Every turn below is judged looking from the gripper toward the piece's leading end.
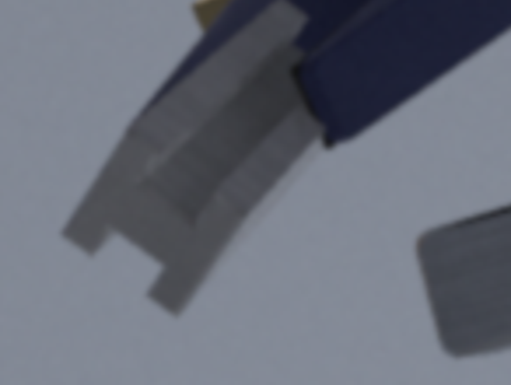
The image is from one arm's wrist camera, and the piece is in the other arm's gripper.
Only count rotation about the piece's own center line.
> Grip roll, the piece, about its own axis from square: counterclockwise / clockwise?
clockwise
